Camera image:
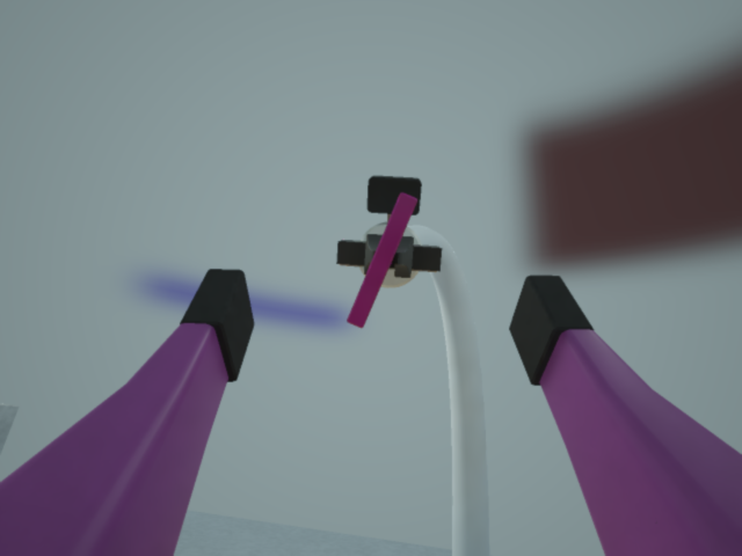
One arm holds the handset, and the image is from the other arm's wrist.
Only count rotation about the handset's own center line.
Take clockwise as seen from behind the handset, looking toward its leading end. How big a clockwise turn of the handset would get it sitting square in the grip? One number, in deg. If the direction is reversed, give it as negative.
19.0
